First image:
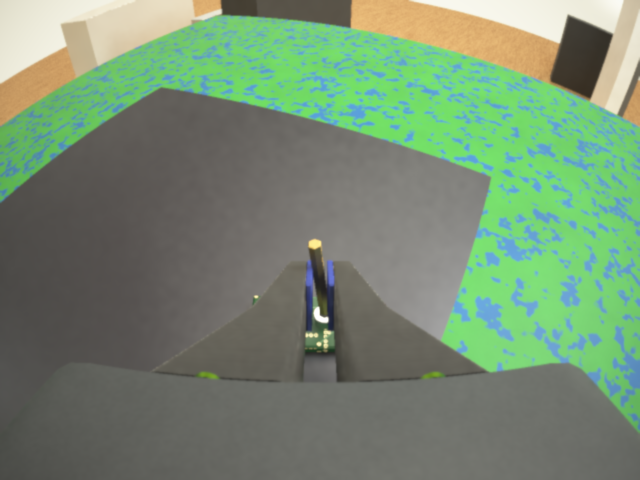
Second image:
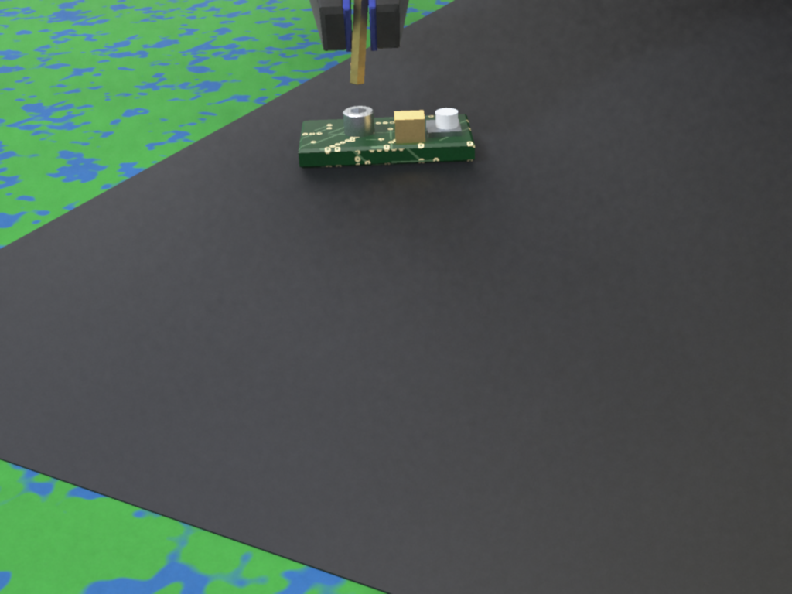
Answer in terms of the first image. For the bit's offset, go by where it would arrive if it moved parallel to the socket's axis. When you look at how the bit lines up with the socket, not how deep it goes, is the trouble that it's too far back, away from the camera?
No
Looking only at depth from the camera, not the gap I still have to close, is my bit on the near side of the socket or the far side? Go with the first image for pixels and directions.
It's on the near side.
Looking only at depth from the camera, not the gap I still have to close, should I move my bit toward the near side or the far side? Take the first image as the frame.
Toward the far side.
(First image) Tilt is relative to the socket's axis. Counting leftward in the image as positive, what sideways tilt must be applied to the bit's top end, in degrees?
-6°
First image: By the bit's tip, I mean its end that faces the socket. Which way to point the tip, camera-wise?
Away from the camera.
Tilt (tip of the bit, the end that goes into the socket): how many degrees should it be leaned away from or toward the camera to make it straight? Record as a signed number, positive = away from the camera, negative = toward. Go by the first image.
6°
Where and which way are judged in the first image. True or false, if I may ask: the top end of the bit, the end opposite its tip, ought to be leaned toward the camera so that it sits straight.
True
